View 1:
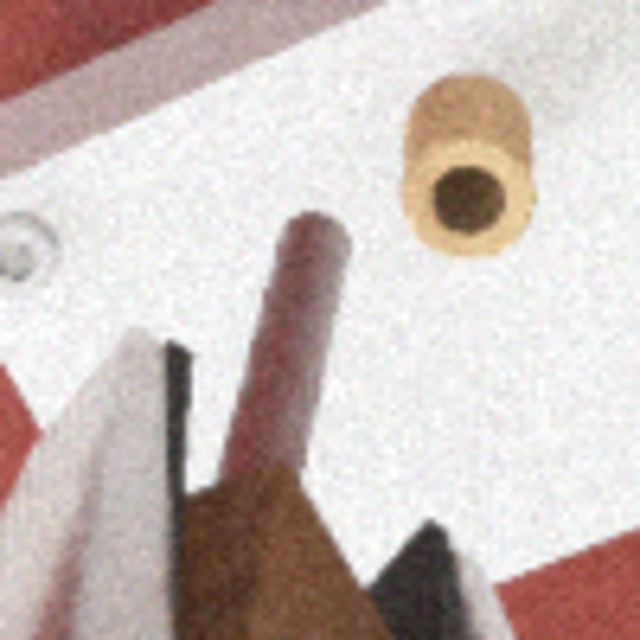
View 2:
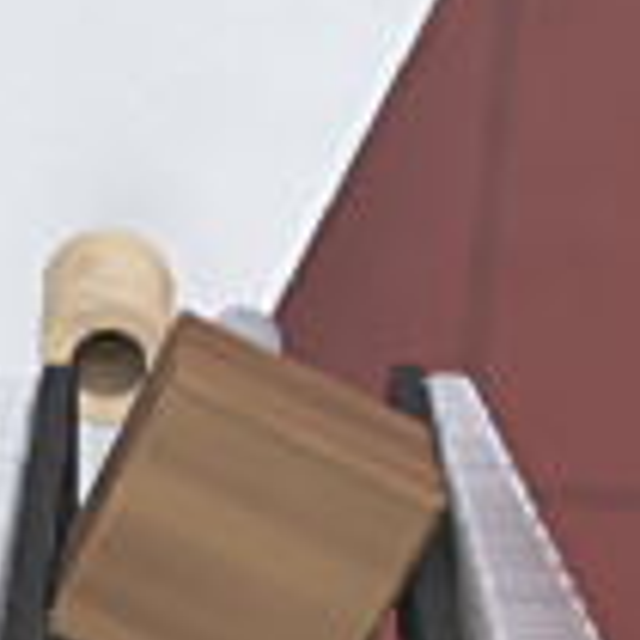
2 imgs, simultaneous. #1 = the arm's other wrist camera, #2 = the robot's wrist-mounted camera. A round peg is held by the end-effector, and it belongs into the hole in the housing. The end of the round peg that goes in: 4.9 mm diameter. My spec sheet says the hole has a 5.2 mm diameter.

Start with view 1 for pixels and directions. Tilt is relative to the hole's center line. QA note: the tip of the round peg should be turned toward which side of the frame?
Left
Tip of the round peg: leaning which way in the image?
Right
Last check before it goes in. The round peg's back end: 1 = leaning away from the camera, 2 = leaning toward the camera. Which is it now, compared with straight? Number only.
1
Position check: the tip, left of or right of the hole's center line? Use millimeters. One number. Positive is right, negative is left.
-10.0
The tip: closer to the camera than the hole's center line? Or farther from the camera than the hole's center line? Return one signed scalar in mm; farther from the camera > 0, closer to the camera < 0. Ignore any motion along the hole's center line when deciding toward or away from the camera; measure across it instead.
-0.3
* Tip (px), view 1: [315, 241]
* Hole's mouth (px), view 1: [468, 200]
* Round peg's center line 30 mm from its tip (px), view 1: [247, 526]
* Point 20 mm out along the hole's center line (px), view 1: [469, 315]
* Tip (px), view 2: [241, 343]
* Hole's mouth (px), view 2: [108, 364]
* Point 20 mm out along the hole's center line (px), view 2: [110, 493]
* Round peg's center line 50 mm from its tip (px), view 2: [243, 565]
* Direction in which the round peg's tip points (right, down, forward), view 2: [0.00, -0.12, 0.99]
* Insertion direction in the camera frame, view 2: [-0.05, -0.31, 0.95]
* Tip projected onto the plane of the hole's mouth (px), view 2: [233, 285]
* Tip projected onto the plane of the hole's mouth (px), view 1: [322, 187]
